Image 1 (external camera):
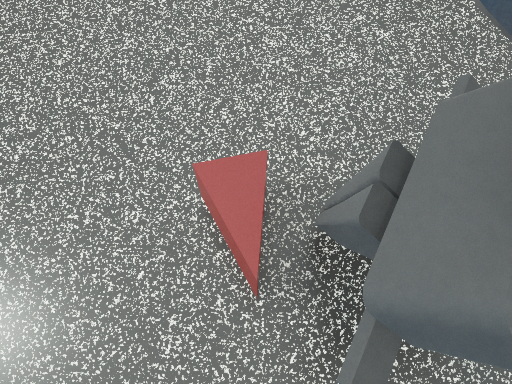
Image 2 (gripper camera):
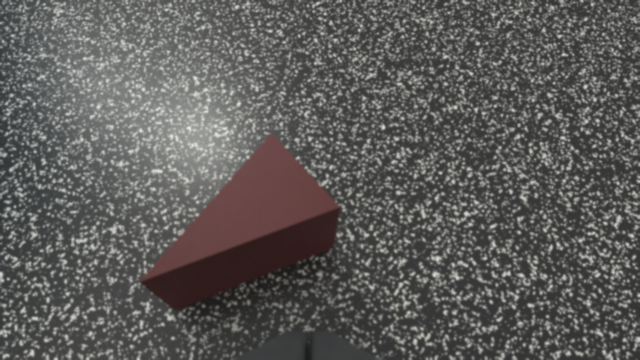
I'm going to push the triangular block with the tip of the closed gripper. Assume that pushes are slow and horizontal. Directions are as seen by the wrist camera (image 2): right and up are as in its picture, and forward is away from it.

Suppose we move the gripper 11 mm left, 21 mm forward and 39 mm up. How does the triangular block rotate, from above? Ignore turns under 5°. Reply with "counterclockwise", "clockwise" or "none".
counterclockwise
